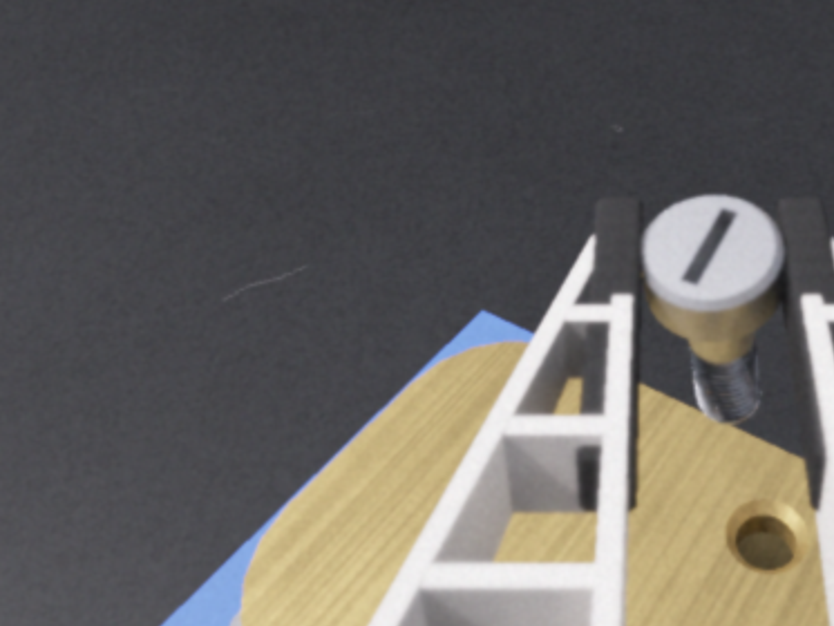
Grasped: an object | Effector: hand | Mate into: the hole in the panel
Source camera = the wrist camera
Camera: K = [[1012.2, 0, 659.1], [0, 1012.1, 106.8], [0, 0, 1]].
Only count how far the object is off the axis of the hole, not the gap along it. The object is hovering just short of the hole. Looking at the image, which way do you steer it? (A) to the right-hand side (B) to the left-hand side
A
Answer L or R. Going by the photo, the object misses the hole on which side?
L
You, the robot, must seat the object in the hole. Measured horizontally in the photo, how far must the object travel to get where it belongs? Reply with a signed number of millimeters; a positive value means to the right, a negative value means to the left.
+6.4 mm
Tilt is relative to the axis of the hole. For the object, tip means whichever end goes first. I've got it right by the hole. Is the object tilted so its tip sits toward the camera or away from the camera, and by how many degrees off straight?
Tip away from the camera, 10.8°
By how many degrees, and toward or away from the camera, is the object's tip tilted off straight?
10.8 degrees, away from the camera.
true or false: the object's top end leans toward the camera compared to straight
true
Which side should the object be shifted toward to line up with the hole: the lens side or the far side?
the far side
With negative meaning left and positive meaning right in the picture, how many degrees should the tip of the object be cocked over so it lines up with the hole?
-5.1°
